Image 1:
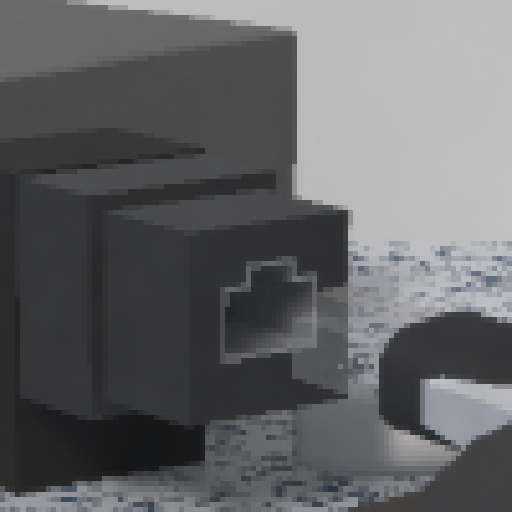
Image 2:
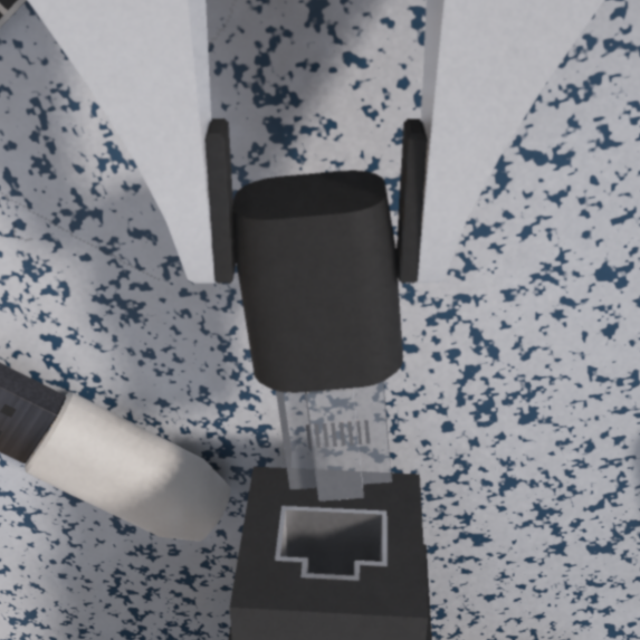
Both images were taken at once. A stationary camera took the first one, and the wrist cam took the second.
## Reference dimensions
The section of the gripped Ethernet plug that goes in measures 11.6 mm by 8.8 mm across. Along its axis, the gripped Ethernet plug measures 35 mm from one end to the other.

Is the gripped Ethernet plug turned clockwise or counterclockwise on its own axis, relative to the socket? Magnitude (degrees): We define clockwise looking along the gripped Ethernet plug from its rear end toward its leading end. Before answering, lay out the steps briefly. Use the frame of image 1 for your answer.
Across its leading end, its midline runs from [328, 374] to [329, 297]
Matched to the socket, that would run from [326, 374] to [331, 297]
So it's rolled about 4° counterclockwise
Final answer: 4 degrees counterclockwise
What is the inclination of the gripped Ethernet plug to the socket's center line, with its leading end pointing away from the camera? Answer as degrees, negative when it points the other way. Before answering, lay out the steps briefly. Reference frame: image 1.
If it were straight, the gripped Ethernet plug would be seen about 40° from end-on
It's seen about 48° from end-on
Its rear end leans 48 - 40 = 8° away from the camera, so its leading end points towards the camera
Final answer: -8
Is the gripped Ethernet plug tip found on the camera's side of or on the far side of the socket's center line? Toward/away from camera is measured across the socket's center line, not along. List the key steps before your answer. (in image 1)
Image 1: leading end at [329, 335], socket at [270, 317]
Image 2: leading end at [340, 467], socket at [332, 535]
Let g be the gap along the axis, d the offset away from image 1's camera, and s the offset downward in image 1
s ≈ 0.2 mm
In image 1 it looks 6.8 mm out along the axis: 0.64 g + 0.77 d = 6.8
In image 2 it looks 0.8 mm across the axis (right is positive): -0.93 d + 0.36 s = 0.8
Solving: g = 11.6 mm, d = -0.8 mm
Final answer: camera's side
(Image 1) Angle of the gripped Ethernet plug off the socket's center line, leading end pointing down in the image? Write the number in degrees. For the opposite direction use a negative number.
-2
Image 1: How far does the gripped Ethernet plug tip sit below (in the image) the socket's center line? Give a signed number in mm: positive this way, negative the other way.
0.2
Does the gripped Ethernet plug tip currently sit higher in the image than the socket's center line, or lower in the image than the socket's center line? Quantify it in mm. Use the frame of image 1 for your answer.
0.2 mm lower
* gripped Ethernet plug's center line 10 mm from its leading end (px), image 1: [394, 357]
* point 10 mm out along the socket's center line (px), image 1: [326, 332]
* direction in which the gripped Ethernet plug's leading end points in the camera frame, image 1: [-0.65, -0.28, 0.70]
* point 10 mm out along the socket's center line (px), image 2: [333, 476]
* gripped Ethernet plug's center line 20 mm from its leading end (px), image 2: [323, 321]
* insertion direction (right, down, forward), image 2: [0.00, 0.86, 0.51]
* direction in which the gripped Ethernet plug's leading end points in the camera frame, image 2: [0.10, 0.90, 0.43]
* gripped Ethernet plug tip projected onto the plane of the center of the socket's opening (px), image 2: [339, 535]
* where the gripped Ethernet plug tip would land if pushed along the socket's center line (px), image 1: [264, 318]
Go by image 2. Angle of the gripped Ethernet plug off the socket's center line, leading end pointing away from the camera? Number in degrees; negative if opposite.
-4
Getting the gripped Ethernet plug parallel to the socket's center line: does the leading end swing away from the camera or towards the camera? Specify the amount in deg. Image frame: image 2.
4 degrees away
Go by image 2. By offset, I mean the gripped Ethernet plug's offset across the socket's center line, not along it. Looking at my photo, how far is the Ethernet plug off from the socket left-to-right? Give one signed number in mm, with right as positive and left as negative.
+0.8 mm
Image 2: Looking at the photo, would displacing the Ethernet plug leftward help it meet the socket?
Yes
